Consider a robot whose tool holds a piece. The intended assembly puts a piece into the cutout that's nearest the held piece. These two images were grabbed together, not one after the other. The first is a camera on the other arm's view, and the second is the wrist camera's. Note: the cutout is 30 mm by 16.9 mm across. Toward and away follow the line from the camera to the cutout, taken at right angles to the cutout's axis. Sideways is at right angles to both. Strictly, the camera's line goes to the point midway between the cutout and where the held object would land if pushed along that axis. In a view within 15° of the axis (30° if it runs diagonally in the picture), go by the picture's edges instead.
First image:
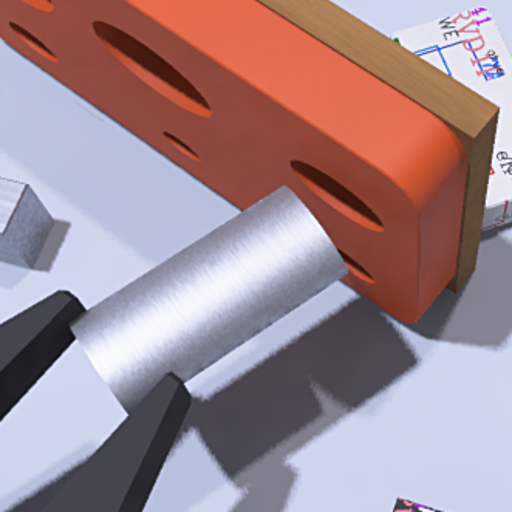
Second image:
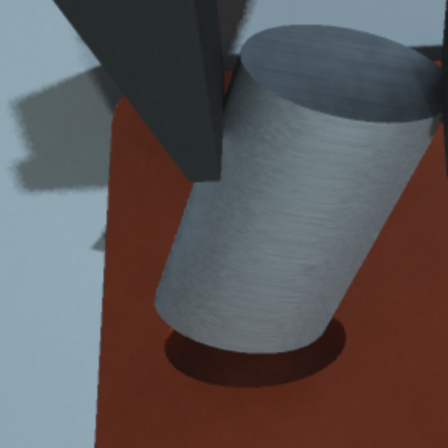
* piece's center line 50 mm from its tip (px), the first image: (137, 344)
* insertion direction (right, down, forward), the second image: [0.00, 0.59, 0.81]
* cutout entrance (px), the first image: (336, 195)
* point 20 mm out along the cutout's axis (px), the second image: (248, 278)
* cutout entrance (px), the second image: (255, 340)

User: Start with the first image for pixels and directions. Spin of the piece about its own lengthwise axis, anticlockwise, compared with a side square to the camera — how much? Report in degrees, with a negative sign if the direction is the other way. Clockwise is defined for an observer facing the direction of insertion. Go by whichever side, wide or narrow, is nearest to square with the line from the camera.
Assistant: 21
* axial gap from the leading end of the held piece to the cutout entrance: 10.3 mm

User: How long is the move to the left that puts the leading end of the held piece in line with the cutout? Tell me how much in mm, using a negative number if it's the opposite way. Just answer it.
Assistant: 1.5

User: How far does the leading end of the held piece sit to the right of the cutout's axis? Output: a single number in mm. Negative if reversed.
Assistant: 1.5

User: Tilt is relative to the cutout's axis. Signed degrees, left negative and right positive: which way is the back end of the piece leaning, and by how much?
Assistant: -15°

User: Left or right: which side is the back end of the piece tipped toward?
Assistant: Left
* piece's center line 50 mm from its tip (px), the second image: (327, 121)
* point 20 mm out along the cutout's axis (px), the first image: (284, 254)

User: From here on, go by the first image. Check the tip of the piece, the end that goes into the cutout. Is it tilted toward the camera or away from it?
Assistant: Toward the camera

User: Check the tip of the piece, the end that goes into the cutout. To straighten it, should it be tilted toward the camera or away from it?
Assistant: Away from it
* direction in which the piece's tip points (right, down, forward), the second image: [-0.29, 0.58, 0.76]
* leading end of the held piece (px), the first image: (315, 229)
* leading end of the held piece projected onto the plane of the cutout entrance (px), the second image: (245, 341)
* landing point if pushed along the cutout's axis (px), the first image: (341, 199)

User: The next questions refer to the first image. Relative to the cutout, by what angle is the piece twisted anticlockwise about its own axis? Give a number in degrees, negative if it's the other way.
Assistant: -3
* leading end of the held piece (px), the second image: (241, 310)
